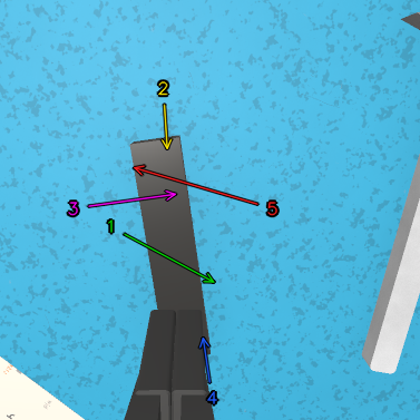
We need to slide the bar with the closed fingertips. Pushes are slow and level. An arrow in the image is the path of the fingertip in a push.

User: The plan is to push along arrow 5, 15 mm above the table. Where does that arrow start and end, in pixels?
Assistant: From [257, 204] to [134, 167]

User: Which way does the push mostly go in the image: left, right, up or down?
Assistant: left

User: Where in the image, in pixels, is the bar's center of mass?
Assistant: [172, 249]

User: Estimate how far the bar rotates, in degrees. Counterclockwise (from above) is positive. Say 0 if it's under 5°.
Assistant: 25
